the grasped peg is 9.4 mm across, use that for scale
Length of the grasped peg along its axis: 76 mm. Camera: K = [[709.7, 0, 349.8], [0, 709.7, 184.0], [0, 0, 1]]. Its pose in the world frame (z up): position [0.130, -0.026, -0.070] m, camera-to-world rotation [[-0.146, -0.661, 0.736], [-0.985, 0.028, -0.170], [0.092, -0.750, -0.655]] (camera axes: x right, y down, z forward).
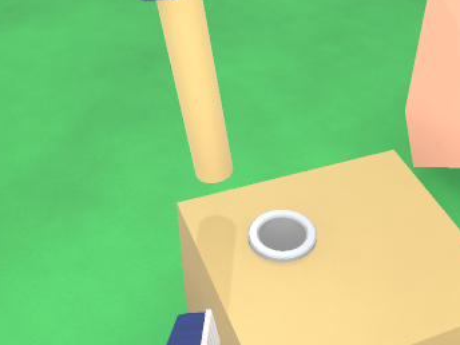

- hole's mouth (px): (282, 232)
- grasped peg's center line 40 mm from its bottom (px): (186, 35)
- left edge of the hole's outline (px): (258, 232)
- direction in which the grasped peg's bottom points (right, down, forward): [0.03, 0.74, 0.67]
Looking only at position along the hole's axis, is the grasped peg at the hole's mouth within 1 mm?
no
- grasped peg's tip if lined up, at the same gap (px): (283, 208)
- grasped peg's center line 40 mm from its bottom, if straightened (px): (209, 34)
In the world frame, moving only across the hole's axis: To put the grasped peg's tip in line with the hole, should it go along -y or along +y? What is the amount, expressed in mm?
-y, 16 mm
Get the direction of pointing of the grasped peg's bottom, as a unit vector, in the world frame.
[0.00, -0.12, -0.99]
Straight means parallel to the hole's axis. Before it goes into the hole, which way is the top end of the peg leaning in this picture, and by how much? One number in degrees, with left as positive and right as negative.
7°
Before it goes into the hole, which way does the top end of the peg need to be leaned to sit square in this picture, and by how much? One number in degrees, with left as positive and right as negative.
-7°
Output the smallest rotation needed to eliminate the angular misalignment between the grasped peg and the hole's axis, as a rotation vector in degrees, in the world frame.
[7, 0, 0]
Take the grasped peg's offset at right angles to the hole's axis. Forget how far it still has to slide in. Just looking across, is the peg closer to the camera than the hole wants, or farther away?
farther away
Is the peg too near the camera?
No
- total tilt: 7°
